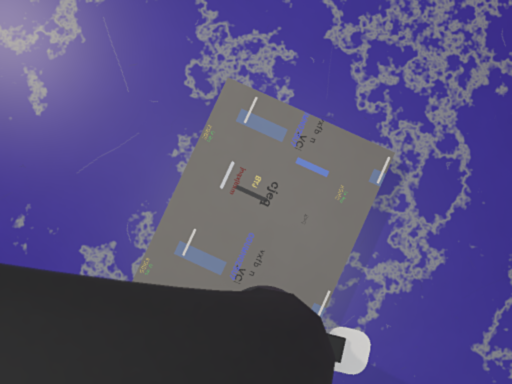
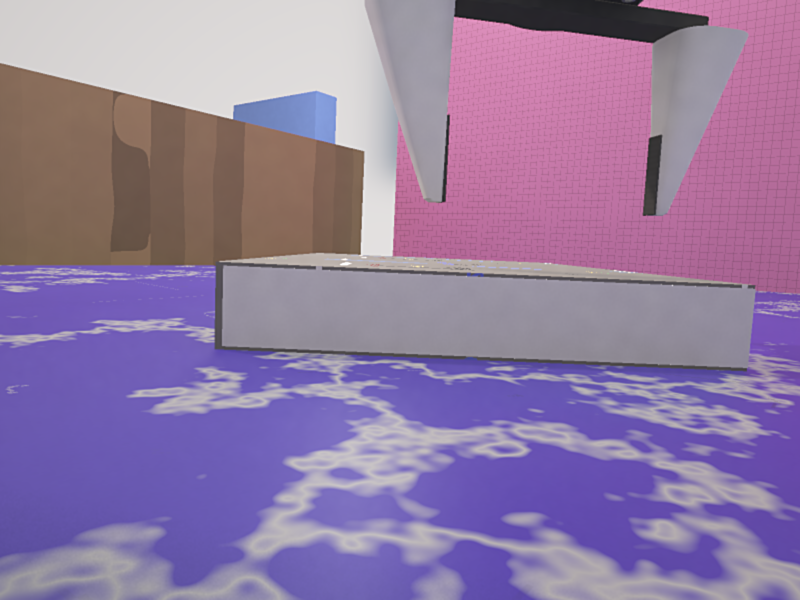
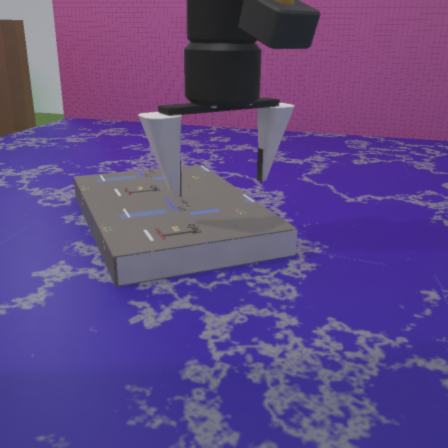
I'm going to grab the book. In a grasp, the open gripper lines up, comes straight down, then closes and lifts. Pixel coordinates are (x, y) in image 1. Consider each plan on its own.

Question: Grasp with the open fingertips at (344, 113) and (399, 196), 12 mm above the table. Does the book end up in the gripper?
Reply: No

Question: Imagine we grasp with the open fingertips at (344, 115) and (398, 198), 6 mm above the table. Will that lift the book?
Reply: No
